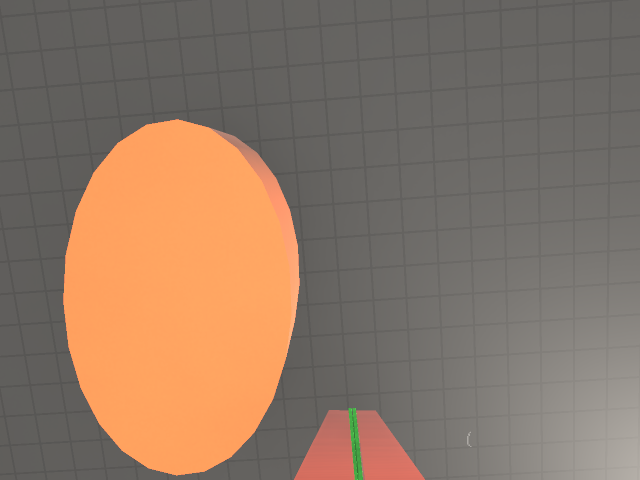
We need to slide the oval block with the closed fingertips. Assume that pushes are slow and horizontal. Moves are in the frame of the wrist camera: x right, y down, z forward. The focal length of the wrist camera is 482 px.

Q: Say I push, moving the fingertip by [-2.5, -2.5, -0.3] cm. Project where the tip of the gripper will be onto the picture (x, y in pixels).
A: [258, 335]

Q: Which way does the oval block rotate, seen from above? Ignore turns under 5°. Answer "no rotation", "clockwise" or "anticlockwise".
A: no rotation

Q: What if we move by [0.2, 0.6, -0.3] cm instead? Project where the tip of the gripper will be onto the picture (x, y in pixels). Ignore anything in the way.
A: [359, 450]

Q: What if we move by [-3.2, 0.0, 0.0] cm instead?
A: [237, 423]
